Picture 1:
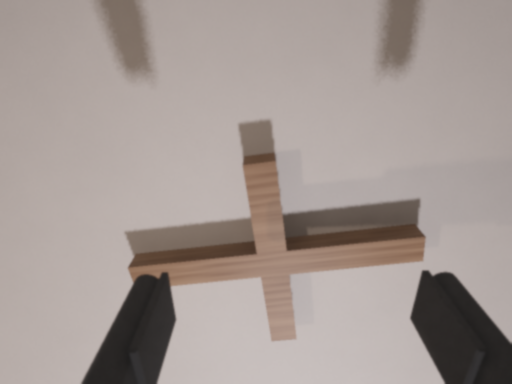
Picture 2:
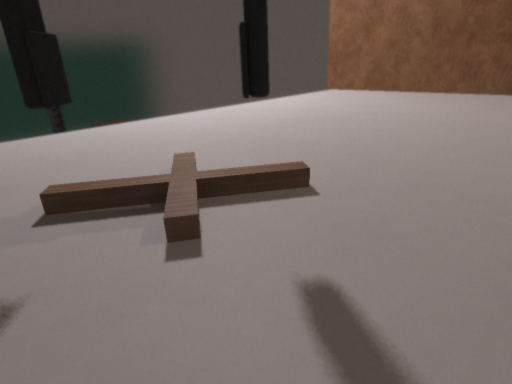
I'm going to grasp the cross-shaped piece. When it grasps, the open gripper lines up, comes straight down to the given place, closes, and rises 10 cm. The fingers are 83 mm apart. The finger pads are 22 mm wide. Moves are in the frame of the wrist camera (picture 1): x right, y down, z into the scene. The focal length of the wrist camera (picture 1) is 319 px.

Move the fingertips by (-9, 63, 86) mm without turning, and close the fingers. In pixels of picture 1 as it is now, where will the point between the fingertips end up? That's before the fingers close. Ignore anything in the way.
(261, 351)

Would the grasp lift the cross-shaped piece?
No

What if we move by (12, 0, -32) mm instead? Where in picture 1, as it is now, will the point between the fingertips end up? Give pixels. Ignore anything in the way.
(359, 338)

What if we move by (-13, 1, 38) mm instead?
(255, 270)

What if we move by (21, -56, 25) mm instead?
(335, 144)

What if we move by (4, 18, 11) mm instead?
(301, 334)
